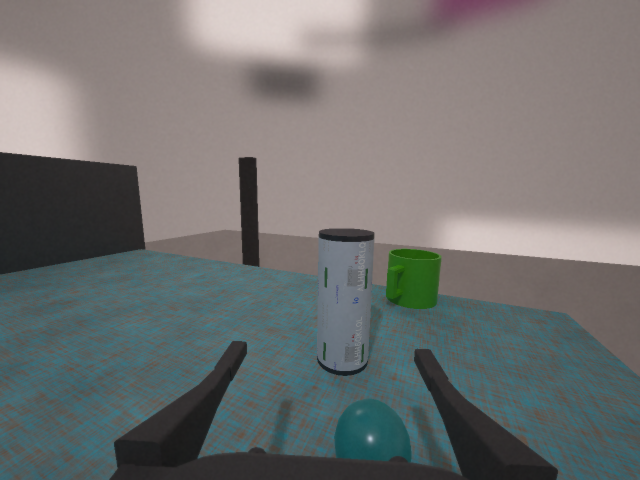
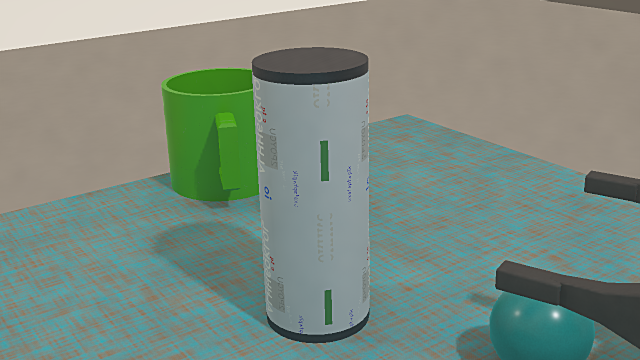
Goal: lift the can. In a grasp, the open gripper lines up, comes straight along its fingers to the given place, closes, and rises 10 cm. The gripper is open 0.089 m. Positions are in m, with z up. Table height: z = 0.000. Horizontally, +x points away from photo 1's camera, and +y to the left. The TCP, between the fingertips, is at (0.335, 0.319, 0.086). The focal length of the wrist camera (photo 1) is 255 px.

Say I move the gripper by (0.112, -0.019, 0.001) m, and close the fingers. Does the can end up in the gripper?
Yes

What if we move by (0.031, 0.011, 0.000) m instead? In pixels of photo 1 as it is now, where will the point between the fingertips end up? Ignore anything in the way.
(311, 322)

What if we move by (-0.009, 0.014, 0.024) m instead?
(302, 316)
